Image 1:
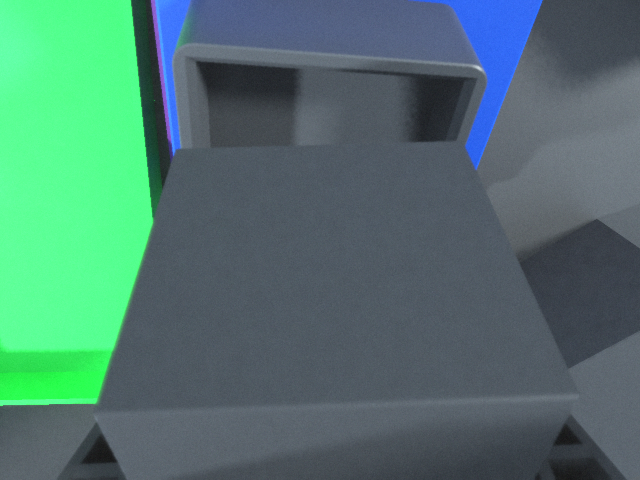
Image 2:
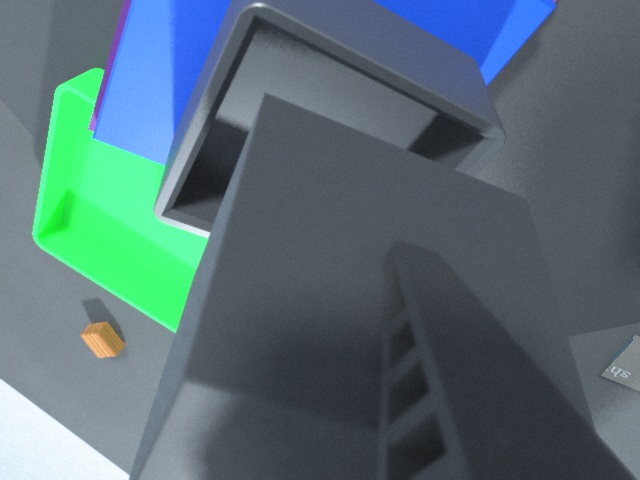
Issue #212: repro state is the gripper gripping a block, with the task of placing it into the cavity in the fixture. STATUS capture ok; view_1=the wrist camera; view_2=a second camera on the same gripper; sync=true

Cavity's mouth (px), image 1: (320, 181)
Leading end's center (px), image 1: (320, 250)
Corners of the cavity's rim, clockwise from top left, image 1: (194, 65), (466, 85), (408, 262), (208, 254)
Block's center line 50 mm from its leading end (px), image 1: (332, 441)
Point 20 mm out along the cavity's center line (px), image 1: (323, 236)
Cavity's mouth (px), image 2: (318, 180)
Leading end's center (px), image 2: (342, 240)
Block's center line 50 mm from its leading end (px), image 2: (329, 442)
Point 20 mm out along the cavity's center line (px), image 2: (319, 236)
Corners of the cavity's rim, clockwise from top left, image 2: (259, 27), (486, 141), (356, 278), (170, 213)
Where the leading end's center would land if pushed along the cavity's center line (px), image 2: (340, 188)
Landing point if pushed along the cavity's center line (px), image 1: (318, 199)

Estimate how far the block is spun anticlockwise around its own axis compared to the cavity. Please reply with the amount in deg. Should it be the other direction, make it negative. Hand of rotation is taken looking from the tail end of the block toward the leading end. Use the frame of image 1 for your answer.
+6

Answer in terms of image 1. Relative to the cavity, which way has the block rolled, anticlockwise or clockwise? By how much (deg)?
Anticlockwise, 6 degrees

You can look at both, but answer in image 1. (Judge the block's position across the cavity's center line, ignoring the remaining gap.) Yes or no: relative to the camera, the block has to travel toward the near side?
Yes

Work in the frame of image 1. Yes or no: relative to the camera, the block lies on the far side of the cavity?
Yes

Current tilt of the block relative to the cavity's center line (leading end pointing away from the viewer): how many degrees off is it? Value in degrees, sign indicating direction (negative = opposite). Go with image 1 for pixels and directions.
+5

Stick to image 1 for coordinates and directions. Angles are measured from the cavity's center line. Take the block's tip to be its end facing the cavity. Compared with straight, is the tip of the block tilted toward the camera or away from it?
The tip is tilted 5° away from the camera.
